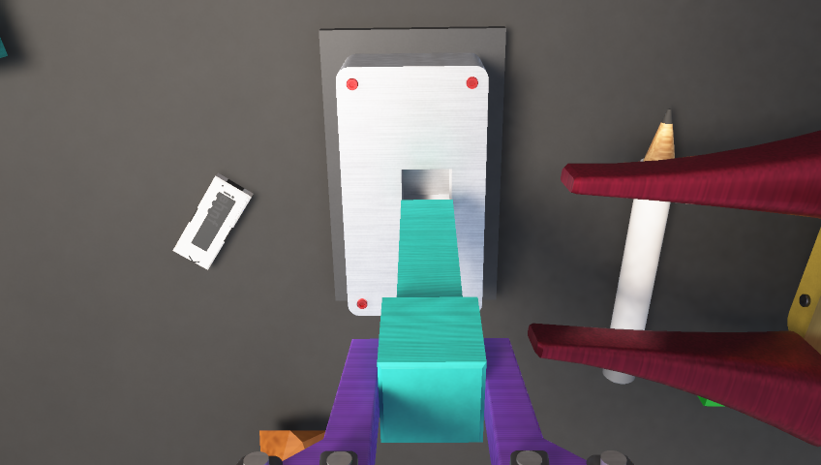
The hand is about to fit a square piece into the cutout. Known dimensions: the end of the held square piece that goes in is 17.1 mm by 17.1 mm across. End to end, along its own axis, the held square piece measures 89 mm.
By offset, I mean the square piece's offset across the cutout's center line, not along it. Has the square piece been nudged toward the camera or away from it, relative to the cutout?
Away from it

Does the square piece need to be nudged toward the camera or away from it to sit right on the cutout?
Toward it

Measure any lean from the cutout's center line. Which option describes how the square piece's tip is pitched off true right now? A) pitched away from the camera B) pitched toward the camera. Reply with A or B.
B

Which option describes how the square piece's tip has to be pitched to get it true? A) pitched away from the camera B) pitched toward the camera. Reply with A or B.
A
